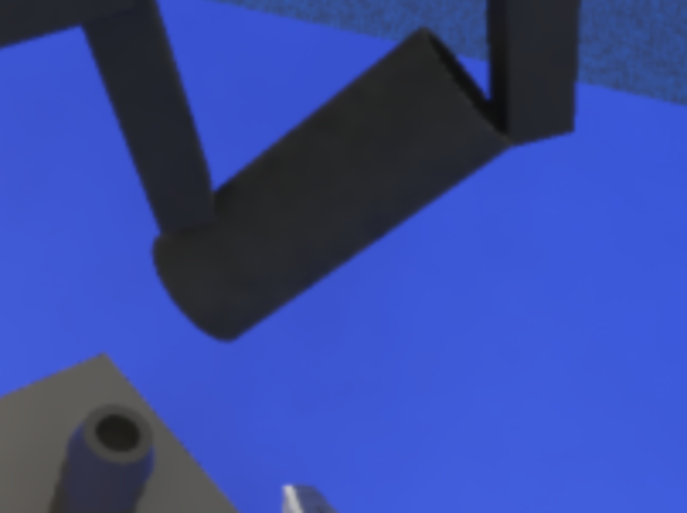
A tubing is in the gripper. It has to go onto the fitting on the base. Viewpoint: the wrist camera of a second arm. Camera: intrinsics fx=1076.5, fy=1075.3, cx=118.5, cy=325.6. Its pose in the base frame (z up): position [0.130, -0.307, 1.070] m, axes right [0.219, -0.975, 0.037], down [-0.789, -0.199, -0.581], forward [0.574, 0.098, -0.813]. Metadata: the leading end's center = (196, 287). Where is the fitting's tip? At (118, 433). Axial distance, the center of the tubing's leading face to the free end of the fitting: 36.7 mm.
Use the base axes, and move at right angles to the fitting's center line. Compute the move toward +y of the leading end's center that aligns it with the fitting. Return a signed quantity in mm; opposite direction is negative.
4.0
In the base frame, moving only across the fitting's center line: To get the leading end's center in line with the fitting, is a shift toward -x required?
Yes
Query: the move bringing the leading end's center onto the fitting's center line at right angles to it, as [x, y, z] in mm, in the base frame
[-1.2, 4.0, 0.7]
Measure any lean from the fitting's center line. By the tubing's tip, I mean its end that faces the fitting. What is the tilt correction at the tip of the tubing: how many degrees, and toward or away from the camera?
14.7° away from the camera
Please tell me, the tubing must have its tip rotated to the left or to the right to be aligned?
To the right.
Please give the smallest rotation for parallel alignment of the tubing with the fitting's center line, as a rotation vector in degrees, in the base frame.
[-31, -11, 3]
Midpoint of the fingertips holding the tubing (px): (354, 170)
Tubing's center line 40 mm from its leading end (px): (422, 119)
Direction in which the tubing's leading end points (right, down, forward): [-0.70, 0.53, 0.47]
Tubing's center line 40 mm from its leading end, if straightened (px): (280, 60)
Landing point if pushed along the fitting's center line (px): (141, 434)
